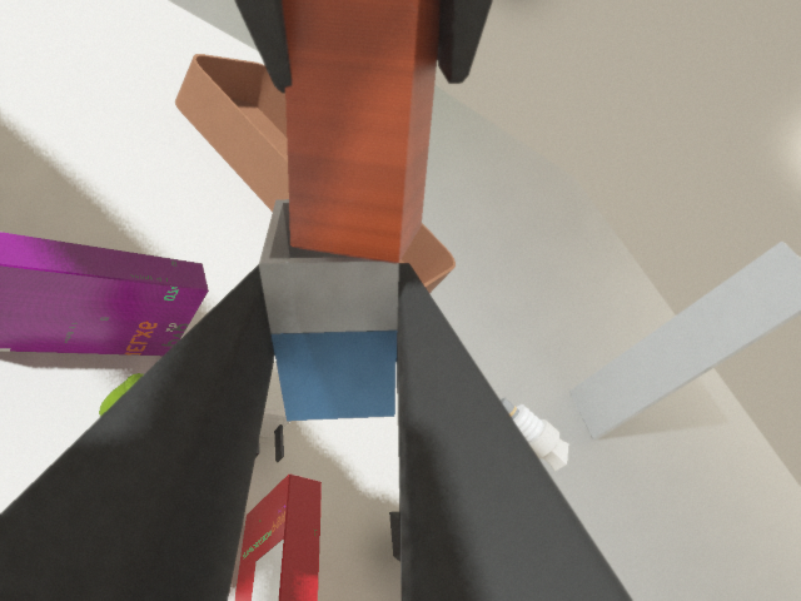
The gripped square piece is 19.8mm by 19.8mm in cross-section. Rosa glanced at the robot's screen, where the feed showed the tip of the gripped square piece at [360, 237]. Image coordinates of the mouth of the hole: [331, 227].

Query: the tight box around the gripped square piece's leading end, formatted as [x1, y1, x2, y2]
[295, 216, 417, 263]
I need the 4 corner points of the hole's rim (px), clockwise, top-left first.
[282, 202], [384, 201], [389, 256], [269, 258]
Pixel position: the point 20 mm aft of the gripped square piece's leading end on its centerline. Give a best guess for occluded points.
[364, 129]
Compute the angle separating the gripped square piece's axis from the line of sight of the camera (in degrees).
69°
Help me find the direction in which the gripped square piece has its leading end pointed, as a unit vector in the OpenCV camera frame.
[-0.07, 0.88, 0.47]
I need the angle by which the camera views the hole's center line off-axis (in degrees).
60°
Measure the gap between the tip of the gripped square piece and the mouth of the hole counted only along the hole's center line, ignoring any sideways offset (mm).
2.5 mm
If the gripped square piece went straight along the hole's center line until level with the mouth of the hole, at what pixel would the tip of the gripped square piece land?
[360, 248]
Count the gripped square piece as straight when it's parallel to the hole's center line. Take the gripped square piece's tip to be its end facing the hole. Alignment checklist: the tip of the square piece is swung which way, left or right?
left
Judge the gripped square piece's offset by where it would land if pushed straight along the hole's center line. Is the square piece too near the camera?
Yes
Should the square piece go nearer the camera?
No
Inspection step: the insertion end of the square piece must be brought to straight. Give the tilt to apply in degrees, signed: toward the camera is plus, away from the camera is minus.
-9°
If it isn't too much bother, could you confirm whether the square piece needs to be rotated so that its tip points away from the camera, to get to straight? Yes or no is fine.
Yes
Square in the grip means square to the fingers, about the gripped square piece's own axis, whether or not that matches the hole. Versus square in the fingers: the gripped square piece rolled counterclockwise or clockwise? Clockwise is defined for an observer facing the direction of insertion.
clockwise
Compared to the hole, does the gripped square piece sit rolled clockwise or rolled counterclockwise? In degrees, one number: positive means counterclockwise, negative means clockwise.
-18
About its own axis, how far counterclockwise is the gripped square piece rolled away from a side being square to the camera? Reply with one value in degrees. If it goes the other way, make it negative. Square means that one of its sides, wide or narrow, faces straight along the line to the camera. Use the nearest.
-16
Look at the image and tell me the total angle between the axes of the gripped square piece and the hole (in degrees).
10°
